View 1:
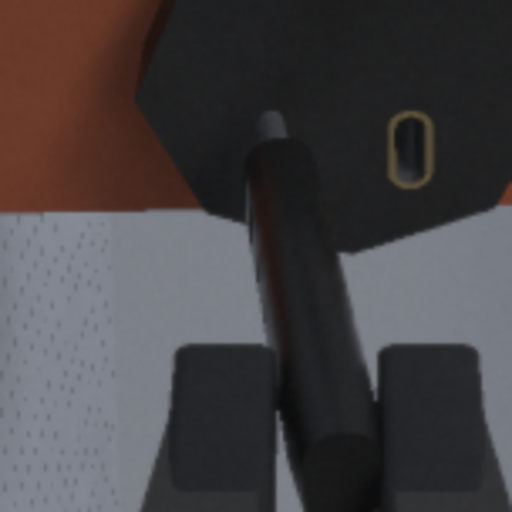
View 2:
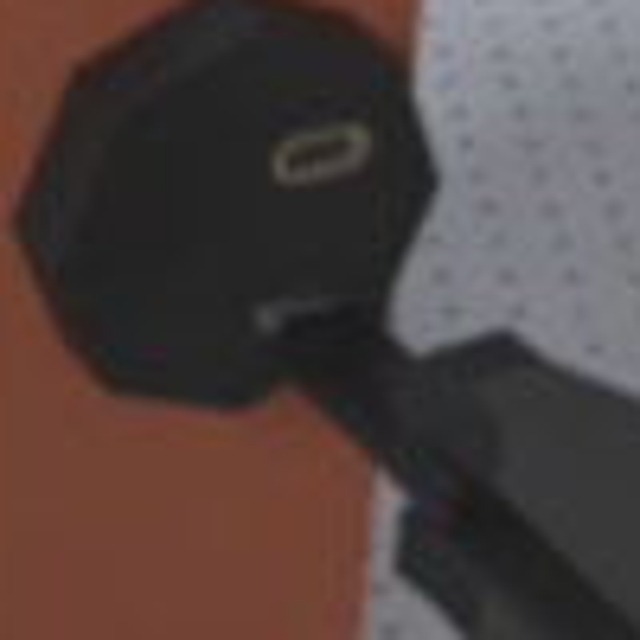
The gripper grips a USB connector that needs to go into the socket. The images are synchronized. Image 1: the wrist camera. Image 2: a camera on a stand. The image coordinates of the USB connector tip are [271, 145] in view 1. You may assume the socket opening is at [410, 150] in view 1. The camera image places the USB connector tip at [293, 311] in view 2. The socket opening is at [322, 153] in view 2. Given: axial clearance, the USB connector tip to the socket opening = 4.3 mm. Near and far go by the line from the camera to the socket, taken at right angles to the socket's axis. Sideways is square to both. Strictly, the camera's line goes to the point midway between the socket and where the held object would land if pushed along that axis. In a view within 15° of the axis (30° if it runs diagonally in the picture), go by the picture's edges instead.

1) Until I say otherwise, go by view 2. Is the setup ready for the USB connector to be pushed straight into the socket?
No. Swing the USB connector's rear end 12° to the far side, pivoting on its tip. Move the USB connector 13.1 mm toward the top of the picture and 7.0 mm to the near side. Then push it straight in.
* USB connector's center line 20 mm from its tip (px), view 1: [296, 268]
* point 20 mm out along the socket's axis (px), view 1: [419, 293]
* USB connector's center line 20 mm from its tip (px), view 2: [377, 392]
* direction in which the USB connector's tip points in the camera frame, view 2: [-0.45, -0.50, 0.74]
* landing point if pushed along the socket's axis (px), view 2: [270, 290]
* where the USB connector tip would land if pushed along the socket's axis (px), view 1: [272, 117]
